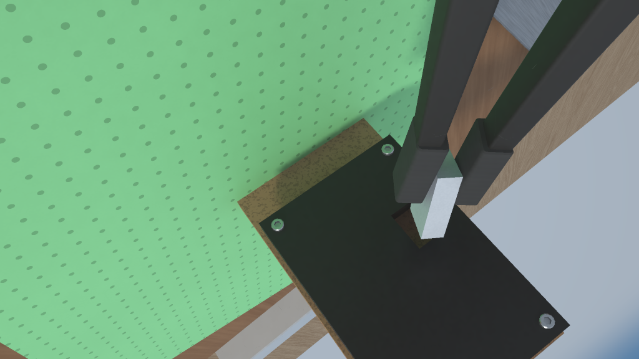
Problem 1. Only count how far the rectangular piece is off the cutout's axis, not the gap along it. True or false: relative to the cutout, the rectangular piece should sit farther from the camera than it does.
True

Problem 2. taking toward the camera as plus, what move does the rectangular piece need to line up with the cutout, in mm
-2.0 mm

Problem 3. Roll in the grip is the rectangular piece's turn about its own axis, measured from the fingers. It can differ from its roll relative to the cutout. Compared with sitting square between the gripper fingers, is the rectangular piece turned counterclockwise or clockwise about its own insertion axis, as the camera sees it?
Counterclockwise

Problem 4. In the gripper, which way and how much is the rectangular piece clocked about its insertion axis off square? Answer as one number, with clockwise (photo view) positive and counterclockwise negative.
-6°

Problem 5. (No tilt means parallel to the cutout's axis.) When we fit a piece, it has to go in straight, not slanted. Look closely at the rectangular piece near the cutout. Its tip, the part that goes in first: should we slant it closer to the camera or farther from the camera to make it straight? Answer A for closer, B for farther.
B

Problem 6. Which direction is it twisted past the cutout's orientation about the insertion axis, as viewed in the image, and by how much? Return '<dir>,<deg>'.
clockwise,27

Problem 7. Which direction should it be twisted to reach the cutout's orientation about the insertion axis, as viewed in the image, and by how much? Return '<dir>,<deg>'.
counterclockwise,27

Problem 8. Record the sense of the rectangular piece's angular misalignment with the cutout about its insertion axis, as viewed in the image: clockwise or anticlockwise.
clockwise

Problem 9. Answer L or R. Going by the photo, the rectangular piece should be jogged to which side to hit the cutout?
L
